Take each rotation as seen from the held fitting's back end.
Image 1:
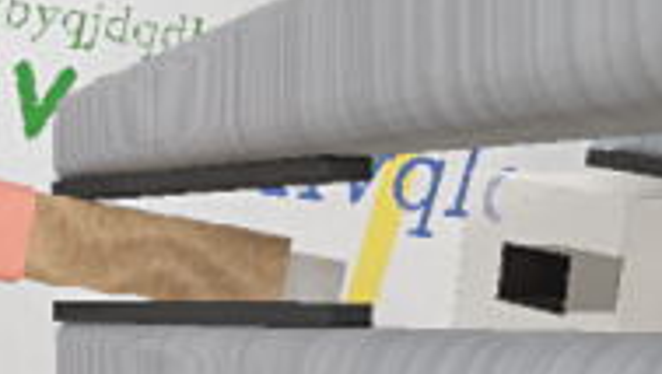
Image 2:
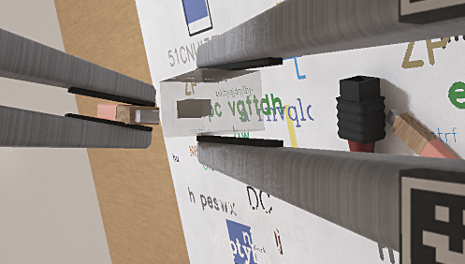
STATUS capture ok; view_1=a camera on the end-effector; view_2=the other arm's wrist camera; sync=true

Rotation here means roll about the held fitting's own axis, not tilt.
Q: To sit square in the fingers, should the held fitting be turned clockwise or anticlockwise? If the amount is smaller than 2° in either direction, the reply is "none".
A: Anticlockwise
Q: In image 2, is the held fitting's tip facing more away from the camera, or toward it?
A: Toward
